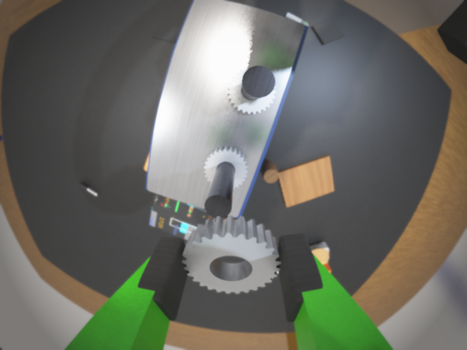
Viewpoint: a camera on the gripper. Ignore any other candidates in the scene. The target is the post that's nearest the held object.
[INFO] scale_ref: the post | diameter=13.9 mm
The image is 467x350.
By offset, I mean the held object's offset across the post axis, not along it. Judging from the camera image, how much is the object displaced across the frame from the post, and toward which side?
8.5 mm toward the right
